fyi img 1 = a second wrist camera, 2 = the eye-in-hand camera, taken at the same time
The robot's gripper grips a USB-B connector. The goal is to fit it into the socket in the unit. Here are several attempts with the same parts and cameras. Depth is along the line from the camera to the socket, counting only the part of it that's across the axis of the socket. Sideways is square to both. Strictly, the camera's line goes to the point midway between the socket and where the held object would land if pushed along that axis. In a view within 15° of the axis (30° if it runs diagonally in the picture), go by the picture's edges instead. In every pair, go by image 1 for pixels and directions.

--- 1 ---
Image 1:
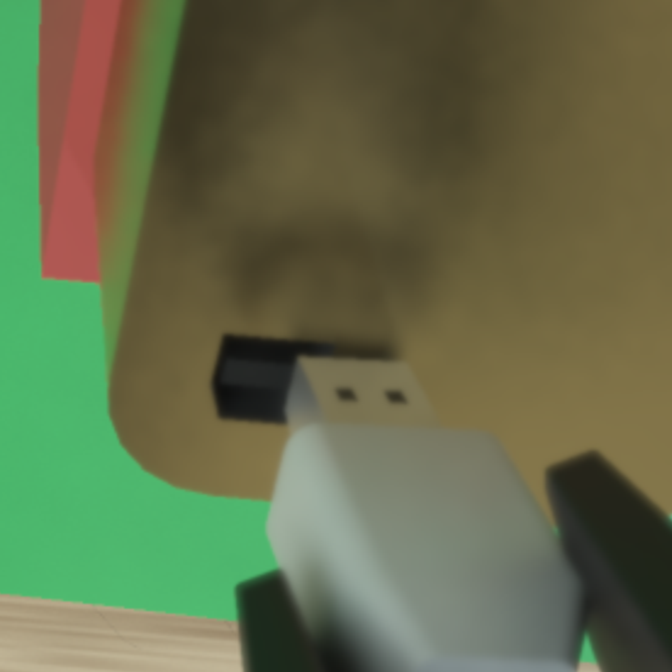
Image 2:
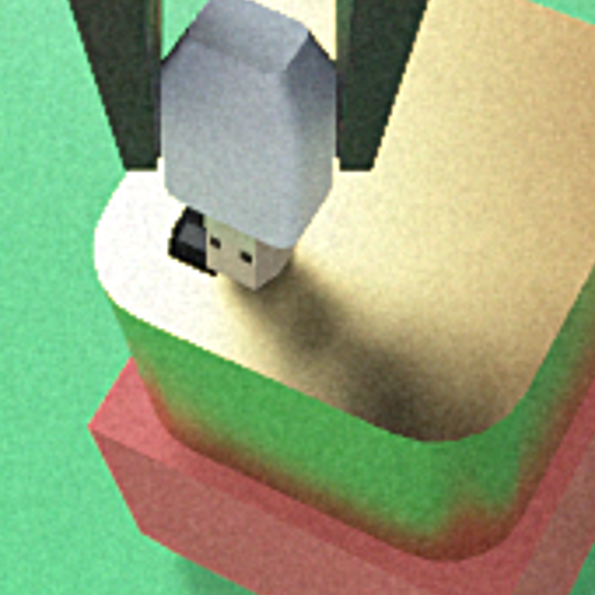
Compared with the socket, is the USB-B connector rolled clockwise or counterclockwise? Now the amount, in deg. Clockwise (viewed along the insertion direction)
0°
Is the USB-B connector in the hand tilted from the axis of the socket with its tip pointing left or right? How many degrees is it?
6° left
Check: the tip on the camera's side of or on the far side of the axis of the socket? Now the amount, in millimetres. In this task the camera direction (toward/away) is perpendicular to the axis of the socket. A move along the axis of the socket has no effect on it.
2.3 mm to the far side
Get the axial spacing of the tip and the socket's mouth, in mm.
1.5

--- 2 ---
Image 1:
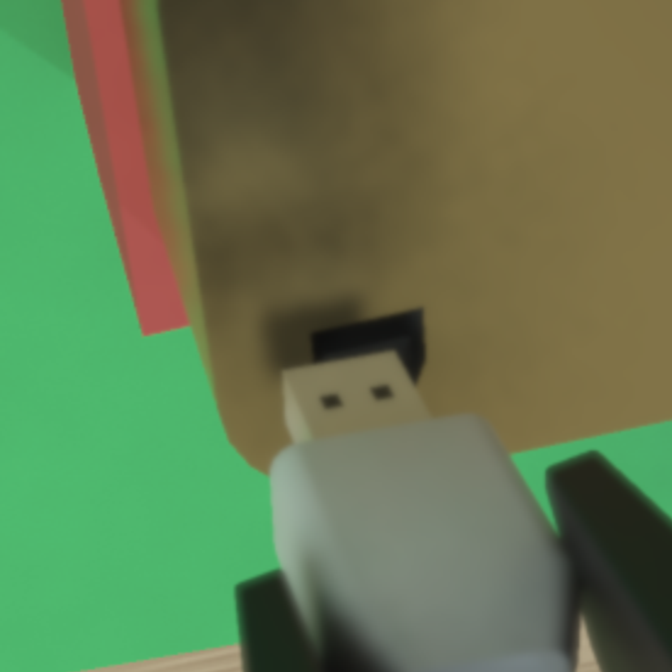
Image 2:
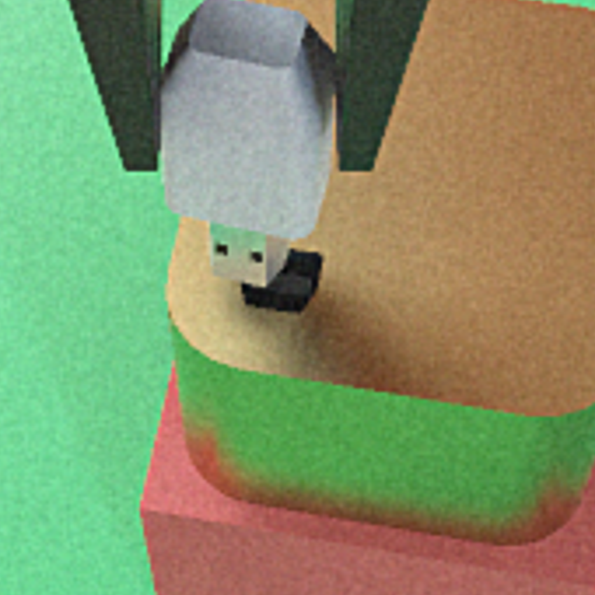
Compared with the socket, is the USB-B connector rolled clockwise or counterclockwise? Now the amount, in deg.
4° clockwise
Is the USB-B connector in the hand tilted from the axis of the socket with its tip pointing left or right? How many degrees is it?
1° left
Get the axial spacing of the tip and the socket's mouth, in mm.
4.3
